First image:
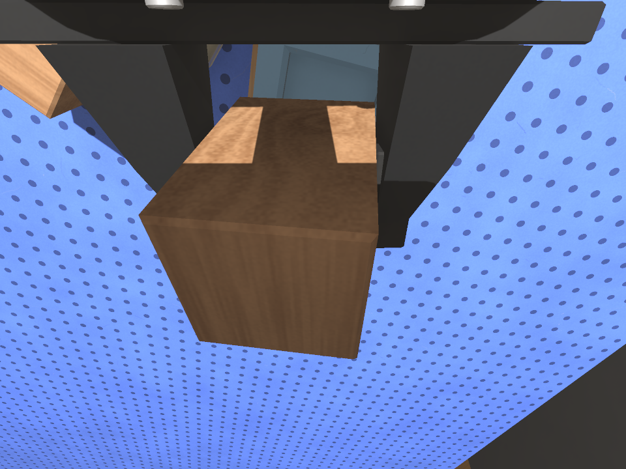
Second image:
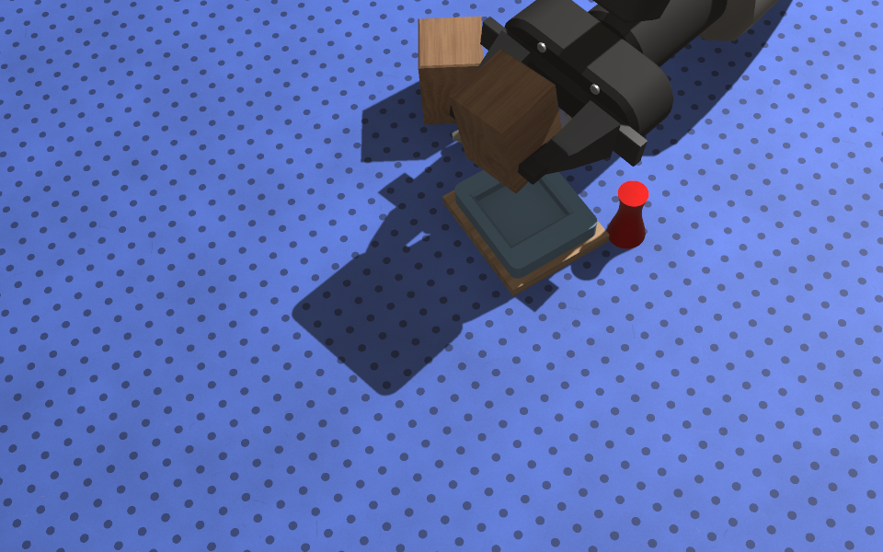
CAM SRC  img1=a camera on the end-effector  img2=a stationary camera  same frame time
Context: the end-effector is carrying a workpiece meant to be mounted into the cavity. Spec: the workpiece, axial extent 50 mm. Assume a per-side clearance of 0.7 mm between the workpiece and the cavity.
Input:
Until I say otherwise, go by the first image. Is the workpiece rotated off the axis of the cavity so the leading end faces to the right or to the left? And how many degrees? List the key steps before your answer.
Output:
Leading end at (307, 159)
50 mm back along its center line: (265, 302)
If it were straight, that would be at (289, 285)
The difference has a component of 24.0 px to the left
At about 6.06 px/mm, that's 24.0 / 6.06 = 4.0 mm
Its tail end leans asin(4.0 / 50) = 5° that way, so its leading end points to the right
Answer: right, 5°

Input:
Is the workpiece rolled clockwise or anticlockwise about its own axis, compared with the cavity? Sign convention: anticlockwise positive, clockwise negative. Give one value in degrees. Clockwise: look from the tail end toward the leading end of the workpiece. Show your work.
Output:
Across its leading end, its midline runs from (253, 155) to (364, 162)
Matched to the cavity, that would run from (252, 144) to (361, 173)
So it's rolled about 13° anticlockwise
Answer: +13

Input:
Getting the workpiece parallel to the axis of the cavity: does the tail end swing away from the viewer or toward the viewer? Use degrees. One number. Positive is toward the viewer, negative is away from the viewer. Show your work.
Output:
If it were straight, the workpiece would be seen about 24° from end-on
It's seen about 30° from end-on
Its tail end leans 30 - 24 = 6° away from the viewer, so its leading end points toward the viewer
Answer: +6

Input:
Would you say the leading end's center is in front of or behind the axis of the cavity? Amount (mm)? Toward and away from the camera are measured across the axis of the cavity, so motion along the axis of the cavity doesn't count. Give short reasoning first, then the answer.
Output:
The first image: leading end at (307, 159), cavity at (325, 116)
The second image: leading end at (515, 153), cavity at (521, 203)
Let g be the gap along the axis, d the offset away from the first image's camera, and s the offset to the right in the first image
s ≈ -4.6 mm
In the first image it looks 11.6 mm out along the axis: 0.28 g + 0.96 d + 0.06 s = 11.6
In the second image it looks 23.9 mm out along the axis: 0.54 g - 0.57 d - 0.62 s = 23.9
Solving: g = 39.8 mm, d = 0.8 mm
Answer: behind, 0.8 mm

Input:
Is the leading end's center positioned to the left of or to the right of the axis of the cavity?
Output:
left

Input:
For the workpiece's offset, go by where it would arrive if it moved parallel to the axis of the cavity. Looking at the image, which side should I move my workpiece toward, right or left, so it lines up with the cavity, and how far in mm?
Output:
Right, 4.6 mm
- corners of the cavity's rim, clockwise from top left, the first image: (288, 53), (385, 78), (356, 167), (273, 148)
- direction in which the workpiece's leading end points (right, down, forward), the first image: [0.13, -0.67, 0.73]
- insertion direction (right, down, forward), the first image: [0.04, -0.60, 0.80]
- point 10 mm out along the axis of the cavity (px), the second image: (521, 192)
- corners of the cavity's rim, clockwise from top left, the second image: (474, 194), (531, 163), (569, 211), (511, 243)
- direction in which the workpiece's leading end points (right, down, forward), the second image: [0.18, 0.47, 0.86]
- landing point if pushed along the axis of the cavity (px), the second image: (514, 198)
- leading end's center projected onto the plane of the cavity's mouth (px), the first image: (313, 117)

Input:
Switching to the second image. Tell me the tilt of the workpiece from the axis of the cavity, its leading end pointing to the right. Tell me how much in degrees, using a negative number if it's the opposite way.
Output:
+7

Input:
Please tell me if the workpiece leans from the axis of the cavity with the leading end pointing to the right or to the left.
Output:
right
